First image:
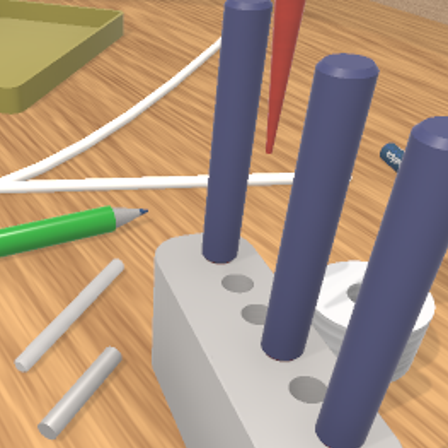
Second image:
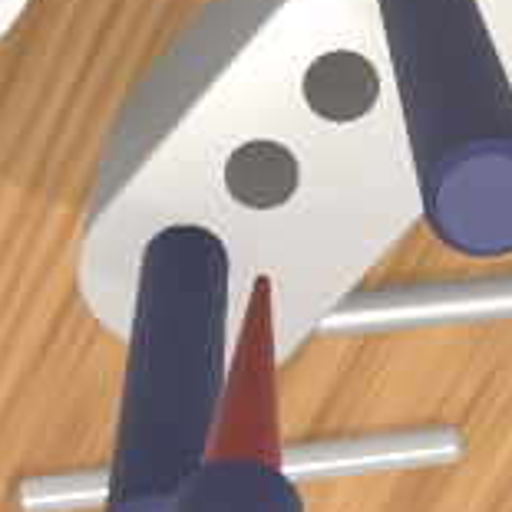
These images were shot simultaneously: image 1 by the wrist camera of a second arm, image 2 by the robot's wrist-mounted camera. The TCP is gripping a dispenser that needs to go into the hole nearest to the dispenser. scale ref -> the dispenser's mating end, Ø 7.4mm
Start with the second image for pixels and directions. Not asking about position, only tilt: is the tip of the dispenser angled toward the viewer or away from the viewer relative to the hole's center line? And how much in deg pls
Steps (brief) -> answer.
If it were straight, the dispenser would be seen about 25° from end-on
It's seen about 28° from end-on
Its rear end leans 28 - 25 = 3° away from the viewer, so its tip points toward the viewer
Final answer: Toward, 3 degrees
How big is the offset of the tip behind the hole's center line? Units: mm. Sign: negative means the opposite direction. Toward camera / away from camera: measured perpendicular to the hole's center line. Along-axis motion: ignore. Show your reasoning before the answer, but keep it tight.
The second image: tip at (262, 281), hole at (261, 174)
The first image: tip at (268, 152), hole at (237, 283)
Let g be the gap along the axis, d the offset away from the second image's camera, and s the offset to the right in the second image
s ≈ 0.1 mm
In the second image it looks 10.2 mm out along the axis: 0.36 g + 0.93 d = 10.2
In the first image it looks 28.8 mm out along the axis: 0.83 g + 0.23 d - 0.51 s = 28.8
Solving: g = 35.5 mm, d = -2.8 mm
Final answer: -2.8
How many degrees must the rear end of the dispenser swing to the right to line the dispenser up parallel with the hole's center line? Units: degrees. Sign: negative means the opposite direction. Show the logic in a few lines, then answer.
Tip at (262, 281)
30 mm back along its center line: (243, 452)
If it were straight, that would be at (262, 438)
The difference has a component of 18.5 px to the left
At about 12.47 px/mm, that's 18.5 / 12.47 = 1.5 mm
Its rear end leans asin(1.5 / 30) = 3° that way, so its tip points to the right
Final answer: 3
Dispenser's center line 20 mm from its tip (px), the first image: (283, 49)
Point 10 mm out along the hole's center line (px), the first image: (242, 250)
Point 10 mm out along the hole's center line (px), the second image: (261, 207)
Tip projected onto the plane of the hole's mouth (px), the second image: (263, 151)
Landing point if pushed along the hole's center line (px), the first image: (246, 287)
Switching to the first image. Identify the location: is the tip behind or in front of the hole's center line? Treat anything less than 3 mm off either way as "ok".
ok
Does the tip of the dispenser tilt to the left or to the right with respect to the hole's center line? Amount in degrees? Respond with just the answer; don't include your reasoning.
Right, 1 degree
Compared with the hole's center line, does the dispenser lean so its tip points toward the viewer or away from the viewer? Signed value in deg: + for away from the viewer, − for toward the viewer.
-4
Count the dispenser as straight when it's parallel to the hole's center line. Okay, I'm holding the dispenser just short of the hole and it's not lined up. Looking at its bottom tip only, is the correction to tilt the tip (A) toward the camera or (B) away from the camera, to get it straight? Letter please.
B
